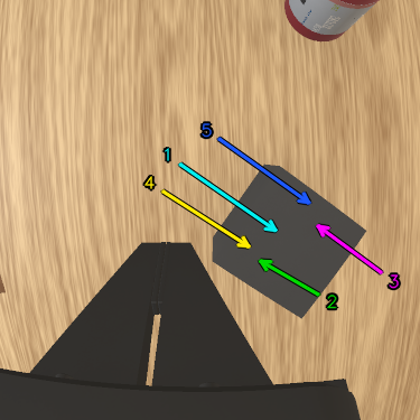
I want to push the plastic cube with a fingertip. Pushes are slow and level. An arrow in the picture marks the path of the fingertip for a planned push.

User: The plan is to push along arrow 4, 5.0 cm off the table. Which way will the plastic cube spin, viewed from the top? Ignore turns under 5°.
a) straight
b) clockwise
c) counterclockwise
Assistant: c
